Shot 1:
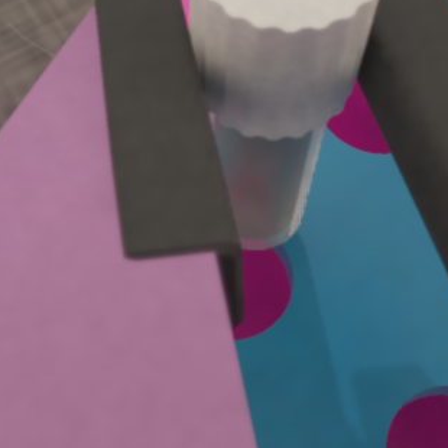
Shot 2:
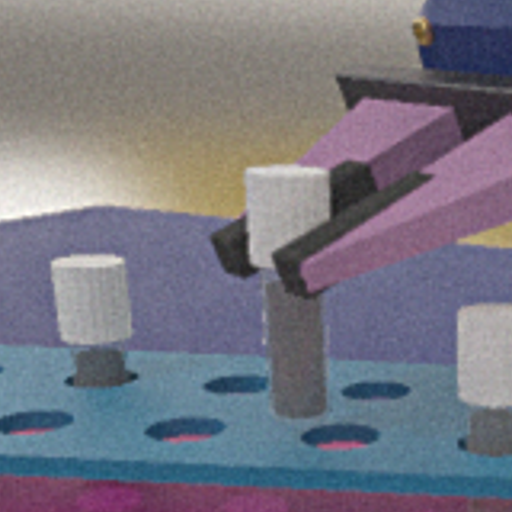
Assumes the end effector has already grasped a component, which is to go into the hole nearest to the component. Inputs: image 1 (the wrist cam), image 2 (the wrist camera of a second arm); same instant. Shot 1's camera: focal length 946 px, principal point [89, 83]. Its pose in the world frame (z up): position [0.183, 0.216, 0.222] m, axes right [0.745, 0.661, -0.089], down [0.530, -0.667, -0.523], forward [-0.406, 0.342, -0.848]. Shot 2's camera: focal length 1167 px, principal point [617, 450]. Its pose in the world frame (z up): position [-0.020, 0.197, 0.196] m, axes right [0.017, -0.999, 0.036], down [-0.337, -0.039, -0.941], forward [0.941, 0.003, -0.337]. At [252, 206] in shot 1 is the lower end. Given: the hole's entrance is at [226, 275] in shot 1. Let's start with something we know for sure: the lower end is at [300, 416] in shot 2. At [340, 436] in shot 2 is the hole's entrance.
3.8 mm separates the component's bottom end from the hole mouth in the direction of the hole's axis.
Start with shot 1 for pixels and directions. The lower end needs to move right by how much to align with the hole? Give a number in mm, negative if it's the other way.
-1.7
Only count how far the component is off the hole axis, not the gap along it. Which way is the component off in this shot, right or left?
It's off to the right.
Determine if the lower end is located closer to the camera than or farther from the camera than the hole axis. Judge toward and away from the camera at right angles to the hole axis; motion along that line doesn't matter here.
Farther
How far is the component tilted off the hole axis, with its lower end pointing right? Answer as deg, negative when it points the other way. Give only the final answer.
0
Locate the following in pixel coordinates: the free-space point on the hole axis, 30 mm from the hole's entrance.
[240, 132]
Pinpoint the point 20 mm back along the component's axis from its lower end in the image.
[265, 106]
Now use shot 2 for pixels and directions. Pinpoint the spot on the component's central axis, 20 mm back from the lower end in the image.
[293, 297]
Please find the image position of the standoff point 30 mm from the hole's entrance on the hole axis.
[332, 258]
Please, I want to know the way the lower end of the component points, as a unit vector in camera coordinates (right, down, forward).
[-0.04, 0.94, 0.34]
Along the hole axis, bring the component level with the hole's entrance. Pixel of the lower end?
[302, 437]
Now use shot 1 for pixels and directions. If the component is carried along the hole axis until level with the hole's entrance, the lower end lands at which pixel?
[250, 222]
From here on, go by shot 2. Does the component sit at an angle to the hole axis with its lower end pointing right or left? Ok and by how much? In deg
0 degrees
